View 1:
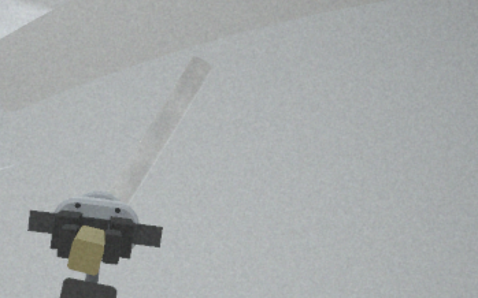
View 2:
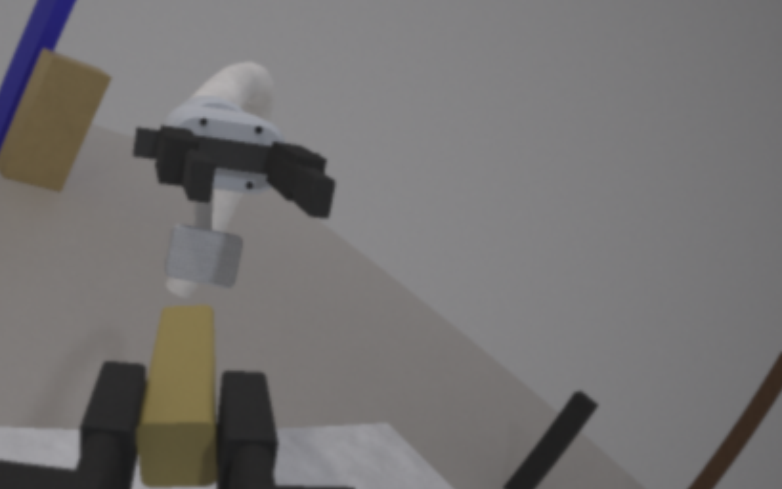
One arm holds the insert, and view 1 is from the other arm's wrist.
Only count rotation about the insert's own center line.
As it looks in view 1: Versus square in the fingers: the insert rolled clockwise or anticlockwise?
Clockwise
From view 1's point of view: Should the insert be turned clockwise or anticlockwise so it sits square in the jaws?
Anticlockwise
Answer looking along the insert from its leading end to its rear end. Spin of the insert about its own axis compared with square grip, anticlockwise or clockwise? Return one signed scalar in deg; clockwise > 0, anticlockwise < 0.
+7
